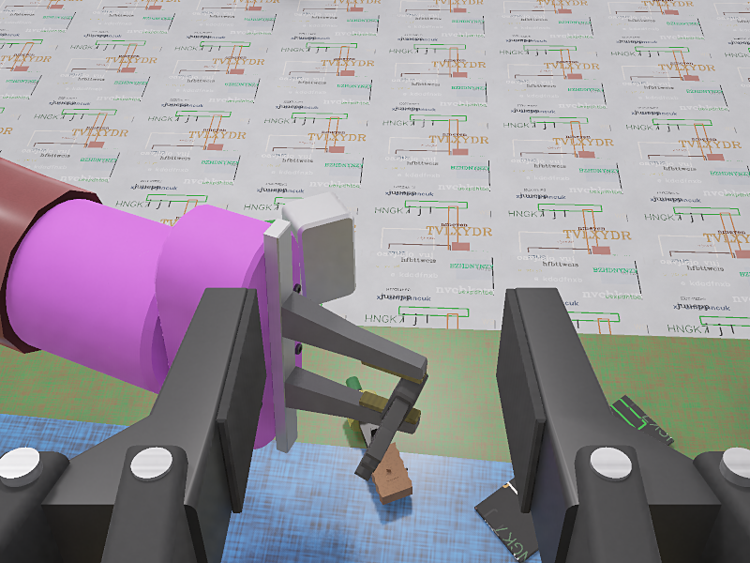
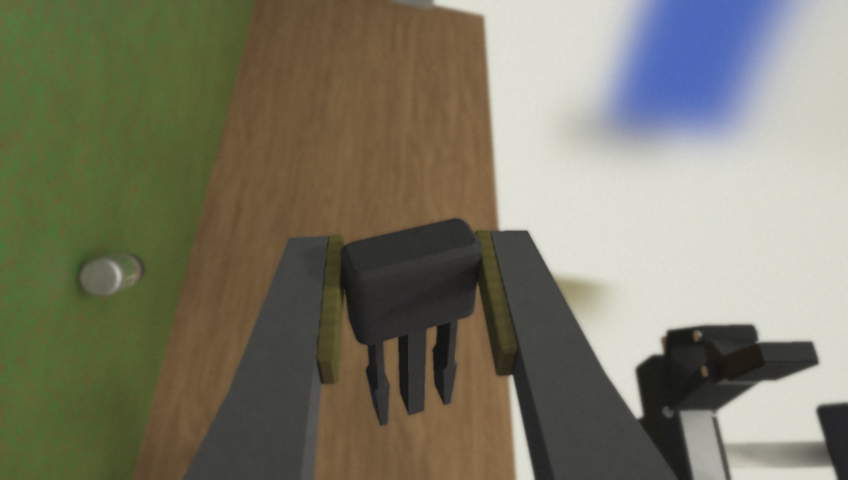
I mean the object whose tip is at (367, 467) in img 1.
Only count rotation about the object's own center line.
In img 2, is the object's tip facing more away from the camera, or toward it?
away
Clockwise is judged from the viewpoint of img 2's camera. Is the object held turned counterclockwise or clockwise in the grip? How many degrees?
16.9° counterclockwise
